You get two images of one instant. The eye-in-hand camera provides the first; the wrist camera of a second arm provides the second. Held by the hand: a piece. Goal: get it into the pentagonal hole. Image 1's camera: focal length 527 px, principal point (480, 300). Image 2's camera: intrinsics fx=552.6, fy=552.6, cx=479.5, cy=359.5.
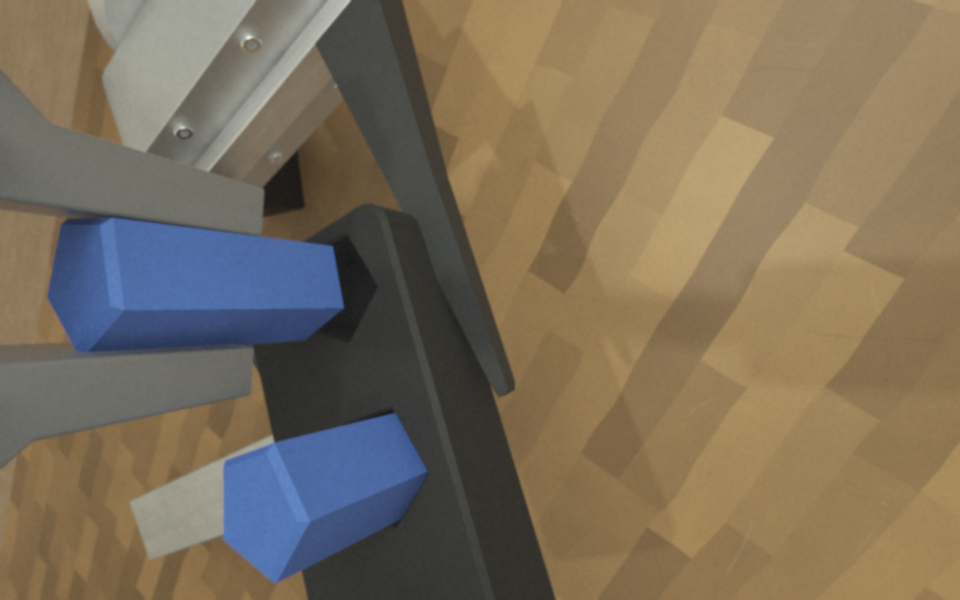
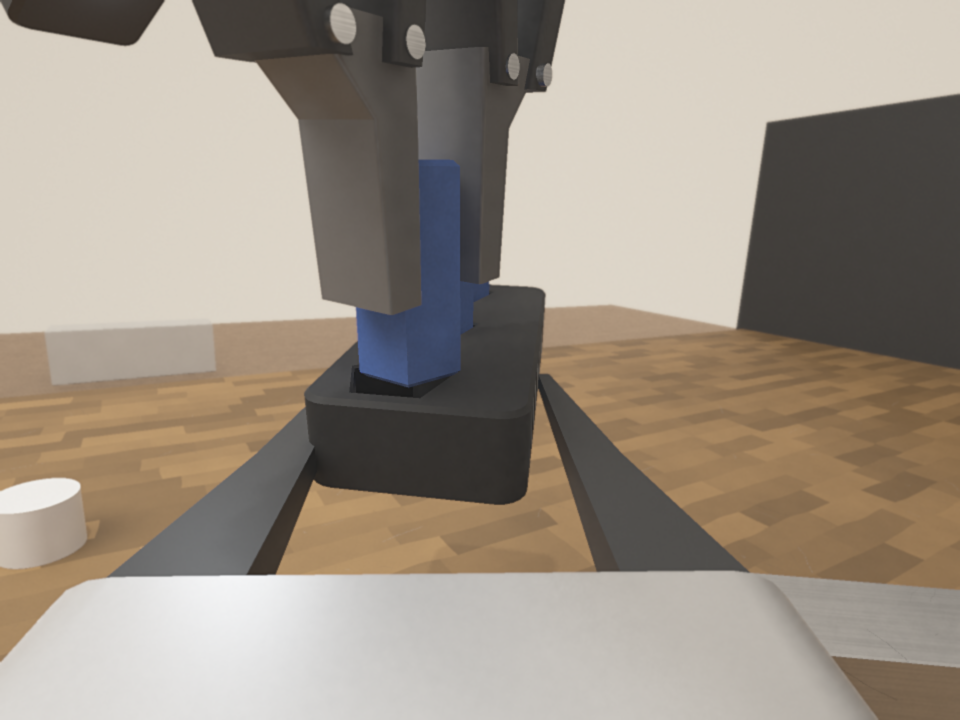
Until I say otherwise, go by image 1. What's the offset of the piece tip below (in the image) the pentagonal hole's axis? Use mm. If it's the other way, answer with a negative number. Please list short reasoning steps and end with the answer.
Tip at (311, 288), pentagonal hole at (333, 290)
Gap along the axis ≈ 2.4 mm
Pushed straight in, it lands at (320, 288)
Its miss has a component of 0.7 px up in the image
Scale that way ≈ 4.5 px/mm
Offset = 0.7 / 4.5 = 0.2 mm
Final answer: -0.2

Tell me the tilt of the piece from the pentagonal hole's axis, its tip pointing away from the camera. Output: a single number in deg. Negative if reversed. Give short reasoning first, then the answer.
Tip at (311, 288)
30 mm back along its center line: (176, 283)
If it were straight, that would be at (174, 280)
The difference has a component of 2.3 px toward the camera
At about 3.26 px/mm, that's 2.3 / 3.26 = 0.7 mm
Its tail end leans asin(0.7 / 30) = 1° that way, so its tip points away from the camera
Final answer: 1

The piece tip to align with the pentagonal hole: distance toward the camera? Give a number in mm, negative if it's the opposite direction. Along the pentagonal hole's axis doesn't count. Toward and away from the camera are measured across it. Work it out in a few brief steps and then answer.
Image 1: tip at (311, 288), pentagonal hole at (333, 290)
Image 2: tip at (411, 370), pentagonal hole at (398, 376)
Let g be the gap along the axis, d the offset away from image 1's camera, and s the offset downward in image 1
s ≈ -0.2 mm
In image 1 it looks 4.5 mm out along the axis: 0.73 g + 0.69 d = 4.5
In image 2 it looks 1.2 mm out along the axis: 0.92 g - 0.25 d + 0.3 s = 1.2
Solving: g = 2.4 mm, d = 3.9 mm
Final answer: 3.9

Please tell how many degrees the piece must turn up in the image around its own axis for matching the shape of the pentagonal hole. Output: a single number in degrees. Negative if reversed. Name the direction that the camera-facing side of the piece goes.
25

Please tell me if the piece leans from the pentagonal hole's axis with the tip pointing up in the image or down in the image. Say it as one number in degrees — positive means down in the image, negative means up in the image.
-1
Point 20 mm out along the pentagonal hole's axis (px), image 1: (253, 285)
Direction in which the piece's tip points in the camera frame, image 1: [0.50, 0.01, 0.87]
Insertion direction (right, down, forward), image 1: [0.51, 0.02, 0.86]
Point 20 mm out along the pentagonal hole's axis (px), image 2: (395, 291)
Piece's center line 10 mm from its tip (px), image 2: (410, 327)
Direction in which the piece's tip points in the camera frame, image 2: [-0.01, 0.94, 0.34]
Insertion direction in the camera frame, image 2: [-0.02, 0.93, 0.36]
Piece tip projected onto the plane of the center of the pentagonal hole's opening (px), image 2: (411, 380)
